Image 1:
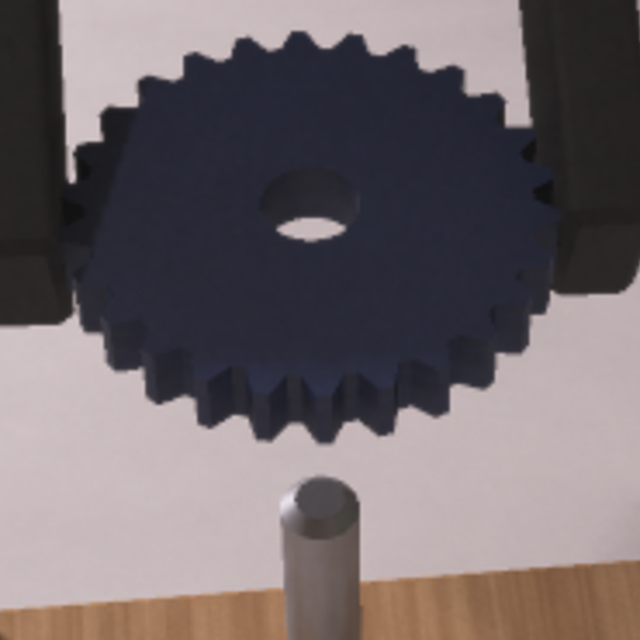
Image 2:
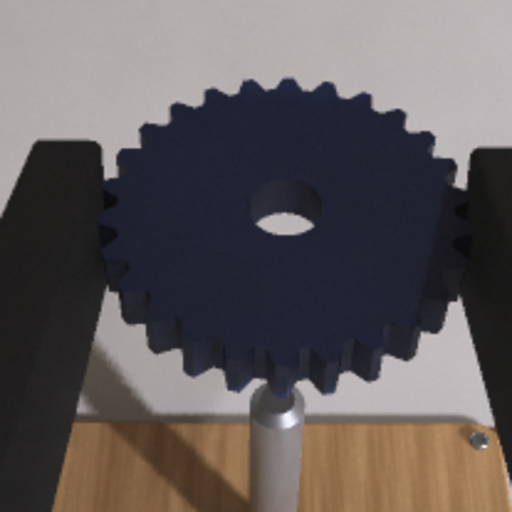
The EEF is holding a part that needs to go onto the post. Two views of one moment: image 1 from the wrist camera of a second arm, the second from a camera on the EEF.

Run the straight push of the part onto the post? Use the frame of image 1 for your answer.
Yes. It's lined up and straight, so push it straight on.
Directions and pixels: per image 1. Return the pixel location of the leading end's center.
[312, 253]
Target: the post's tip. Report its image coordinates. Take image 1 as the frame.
[319, 498]
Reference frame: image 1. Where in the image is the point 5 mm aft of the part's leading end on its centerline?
[311, 221]
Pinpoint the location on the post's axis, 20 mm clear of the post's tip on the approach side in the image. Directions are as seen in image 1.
[316, 395]
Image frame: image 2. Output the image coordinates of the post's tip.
[277, 399]
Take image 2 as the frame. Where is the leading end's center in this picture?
[284, 240]
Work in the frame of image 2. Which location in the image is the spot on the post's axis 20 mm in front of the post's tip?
[280, 334]
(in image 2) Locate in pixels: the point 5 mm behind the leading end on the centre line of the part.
[285, 218]
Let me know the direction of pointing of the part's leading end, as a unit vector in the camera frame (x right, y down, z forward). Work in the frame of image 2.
[-0.02, 0.65, 0.76]
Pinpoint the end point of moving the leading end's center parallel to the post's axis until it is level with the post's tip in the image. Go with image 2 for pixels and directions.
[277, 399]
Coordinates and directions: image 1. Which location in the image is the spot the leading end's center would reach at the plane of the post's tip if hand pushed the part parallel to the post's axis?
[319, 498]
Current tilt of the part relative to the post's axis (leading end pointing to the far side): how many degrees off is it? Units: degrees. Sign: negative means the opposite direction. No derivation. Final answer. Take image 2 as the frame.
0
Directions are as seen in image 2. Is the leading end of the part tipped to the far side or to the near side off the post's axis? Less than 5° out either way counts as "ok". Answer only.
ok
